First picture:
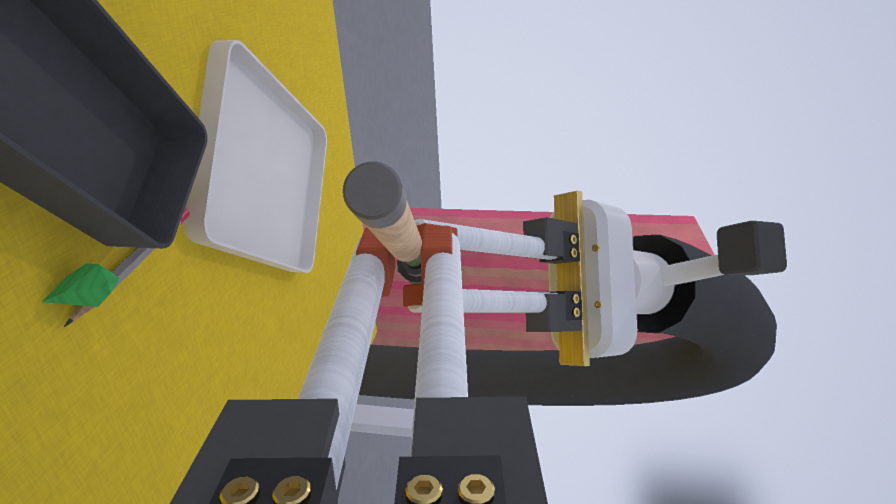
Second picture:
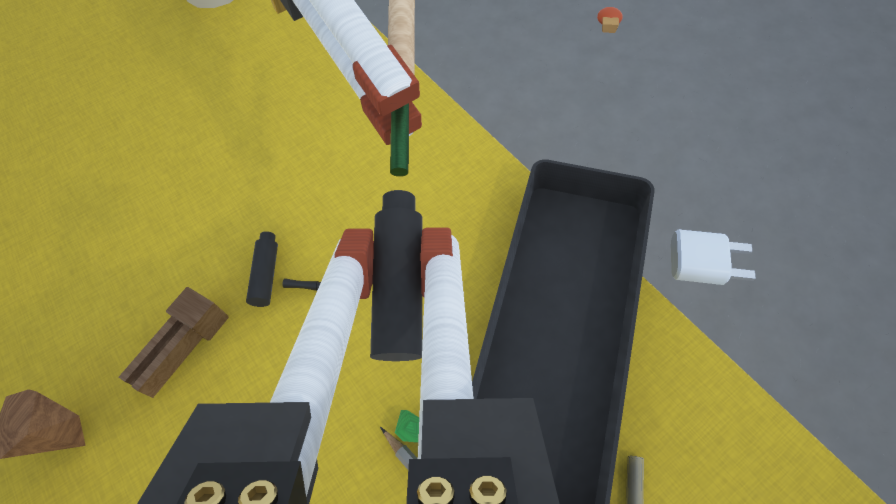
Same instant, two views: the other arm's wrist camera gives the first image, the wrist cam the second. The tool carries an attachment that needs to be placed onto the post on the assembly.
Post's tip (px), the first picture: [413, 257]
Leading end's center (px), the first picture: [415, 260]
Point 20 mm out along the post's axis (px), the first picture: [416, 263]
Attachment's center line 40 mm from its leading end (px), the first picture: [420, 269]
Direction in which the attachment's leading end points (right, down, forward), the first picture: [-0.01, -0.12, -0.99]
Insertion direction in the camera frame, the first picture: [-0.01, -0.12, -0.99]
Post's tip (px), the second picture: [399, 172]
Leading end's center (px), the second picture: [398, 196]
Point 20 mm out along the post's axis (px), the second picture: [398, 221]
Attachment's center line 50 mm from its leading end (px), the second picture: [396, 332]
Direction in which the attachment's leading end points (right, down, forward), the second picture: [-0.02, -0.94, 0.34]
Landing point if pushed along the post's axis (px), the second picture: [399, 172]
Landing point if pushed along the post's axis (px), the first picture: [413, 257]
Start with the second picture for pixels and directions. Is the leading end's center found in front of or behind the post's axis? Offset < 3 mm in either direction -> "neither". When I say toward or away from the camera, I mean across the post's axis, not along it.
neither
